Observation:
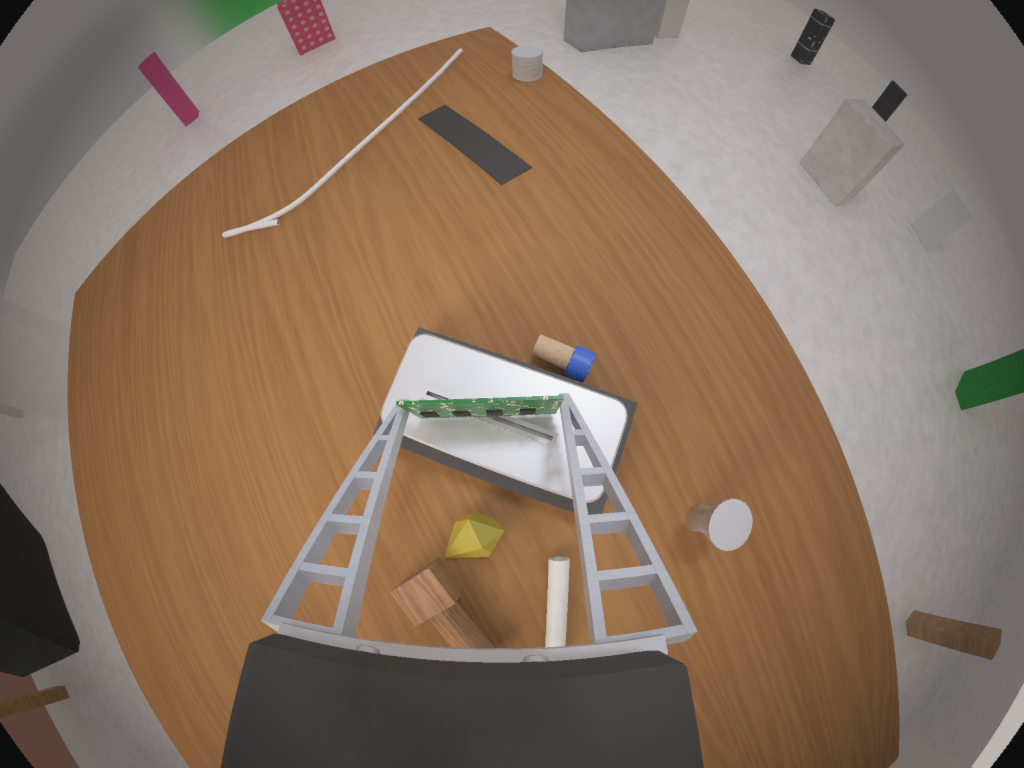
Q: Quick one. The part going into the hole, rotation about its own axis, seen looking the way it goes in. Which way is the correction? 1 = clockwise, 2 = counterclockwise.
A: 1
